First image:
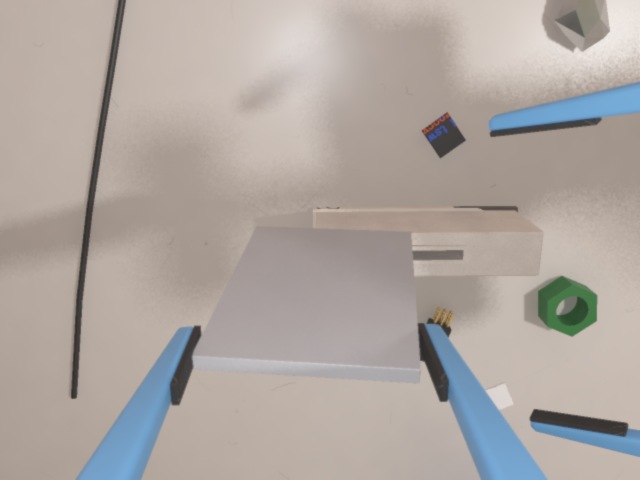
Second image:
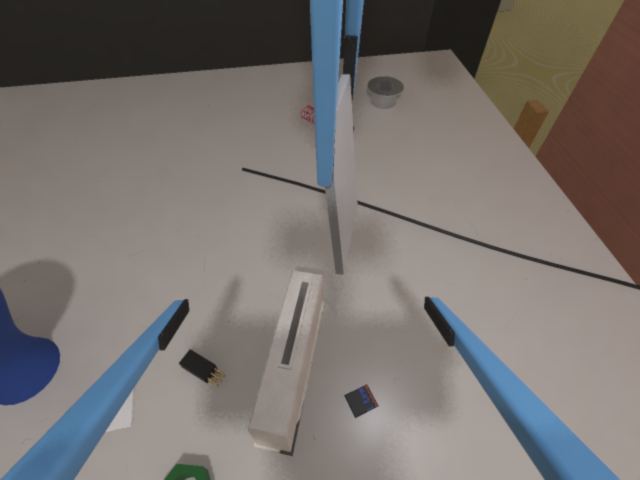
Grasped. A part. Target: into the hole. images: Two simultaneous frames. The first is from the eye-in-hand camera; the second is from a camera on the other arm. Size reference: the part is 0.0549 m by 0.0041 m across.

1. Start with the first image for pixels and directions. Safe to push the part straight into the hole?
Not yet. Tilt the part's back end 10° right and 6° to the near side, pivoting on its leading end. Shift the part 22.7 mm right and 33.0 mm to the far side. Then push it straight in.
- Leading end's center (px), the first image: (332, 233)
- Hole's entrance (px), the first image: (401, 255)
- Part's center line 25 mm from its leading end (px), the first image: (325, 266)
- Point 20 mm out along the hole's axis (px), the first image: (408, 271)
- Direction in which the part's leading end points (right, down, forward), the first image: [0.11, -0.43, 0.90]
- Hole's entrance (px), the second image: (295, 320)
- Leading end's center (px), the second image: (347, 237)
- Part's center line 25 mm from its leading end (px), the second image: (344, 201)
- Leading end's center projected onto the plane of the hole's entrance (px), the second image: (343, 282)
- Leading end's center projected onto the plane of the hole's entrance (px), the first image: (328, 203)
